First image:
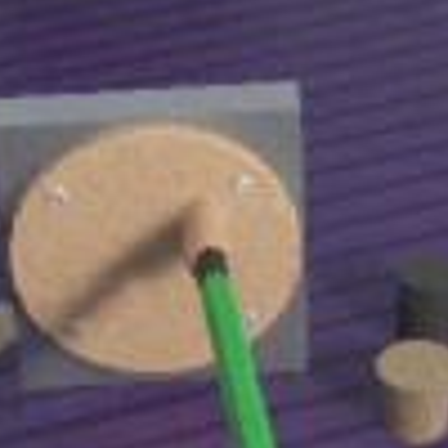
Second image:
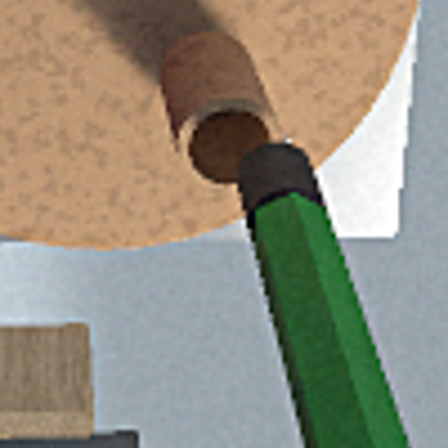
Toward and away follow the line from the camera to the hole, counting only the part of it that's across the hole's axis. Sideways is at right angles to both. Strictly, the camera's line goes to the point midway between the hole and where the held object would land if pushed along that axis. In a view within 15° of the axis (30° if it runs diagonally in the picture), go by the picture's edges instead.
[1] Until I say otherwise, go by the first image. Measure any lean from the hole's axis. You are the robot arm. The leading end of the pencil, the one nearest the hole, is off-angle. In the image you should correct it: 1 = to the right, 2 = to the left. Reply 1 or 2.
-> 1
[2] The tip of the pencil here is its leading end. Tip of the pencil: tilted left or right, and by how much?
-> Left by 6°
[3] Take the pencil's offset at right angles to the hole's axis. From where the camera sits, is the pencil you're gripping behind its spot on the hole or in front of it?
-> In front
